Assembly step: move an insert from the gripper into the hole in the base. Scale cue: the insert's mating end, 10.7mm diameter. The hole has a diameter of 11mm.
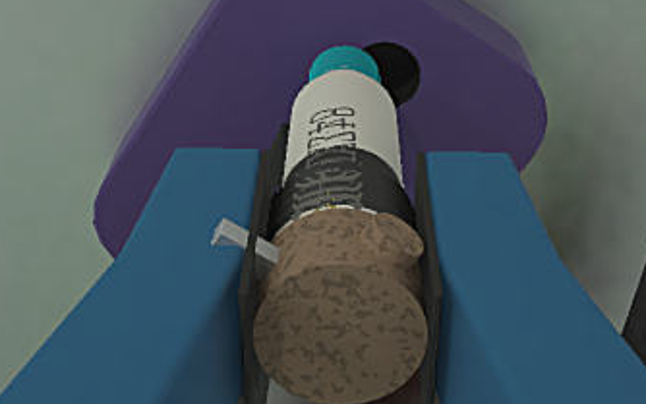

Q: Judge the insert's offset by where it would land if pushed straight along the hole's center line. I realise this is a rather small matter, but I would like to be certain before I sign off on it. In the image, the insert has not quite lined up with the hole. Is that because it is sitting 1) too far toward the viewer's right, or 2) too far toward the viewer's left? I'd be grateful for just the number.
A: 2
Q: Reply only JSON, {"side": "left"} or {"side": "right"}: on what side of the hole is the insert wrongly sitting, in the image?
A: {"side": "left"}
